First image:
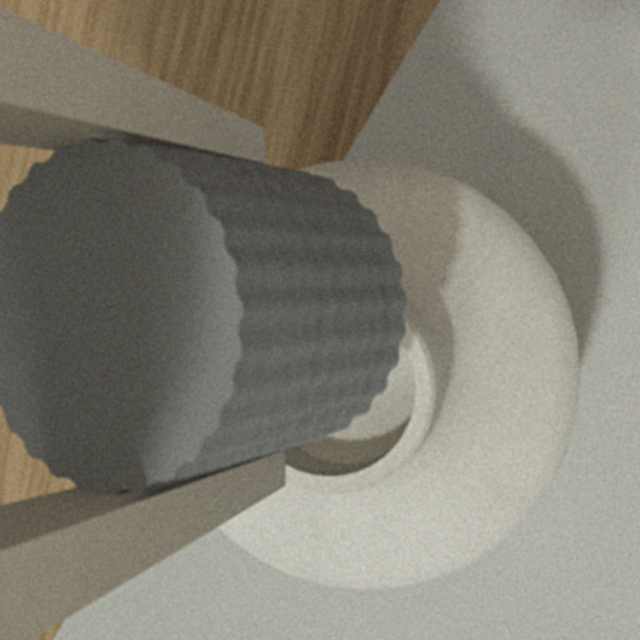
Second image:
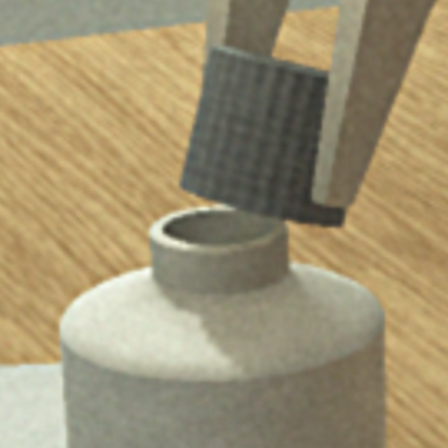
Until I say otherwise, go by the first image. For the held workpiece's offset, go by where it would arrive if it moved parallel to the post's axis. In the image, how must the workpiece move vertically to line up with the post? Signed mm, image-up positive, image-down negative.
-11.8 mm
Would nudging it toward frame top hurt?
Yes
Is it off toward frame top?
Yes
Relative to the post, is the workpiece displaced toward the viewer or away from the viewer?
Away from the viewer
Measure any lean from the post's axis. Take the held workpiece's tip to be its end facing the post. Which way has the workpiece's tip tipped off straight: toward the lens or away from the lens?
Toward the lens, by 19°.
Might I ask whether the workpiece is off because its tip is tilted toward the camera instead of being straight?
Yes
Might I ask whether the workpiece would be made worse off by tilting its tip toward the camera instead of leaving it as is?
Yes
